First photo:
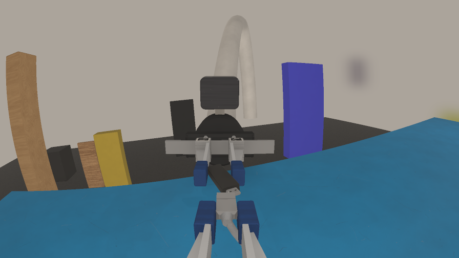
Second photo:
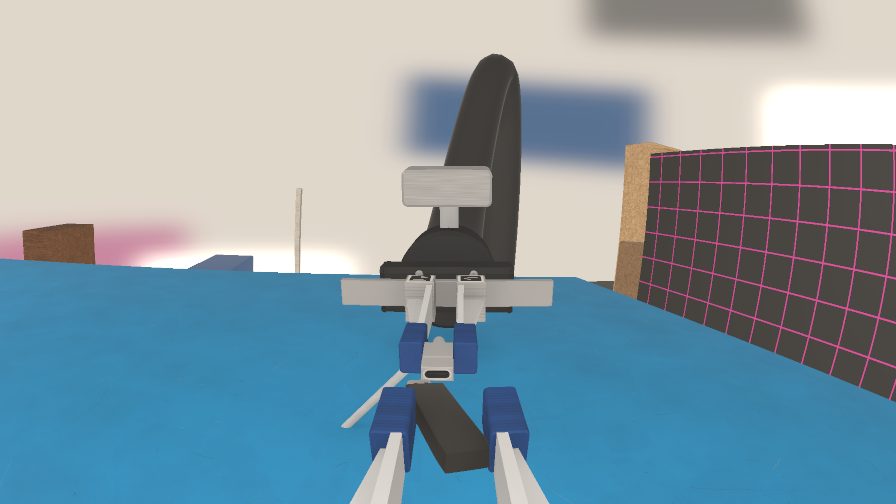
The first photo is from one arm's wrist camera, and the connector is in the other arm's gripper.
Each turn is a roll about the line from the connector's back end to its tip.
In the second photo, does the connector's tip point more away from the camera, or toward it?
Away
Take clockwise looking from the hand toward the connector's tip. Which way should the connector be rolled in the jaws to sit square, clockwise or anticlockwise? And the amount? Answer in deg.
Anticlockwise, 6°
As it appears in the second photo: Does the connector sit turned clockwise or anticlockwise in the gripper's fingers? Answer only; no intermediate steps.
Clockwise
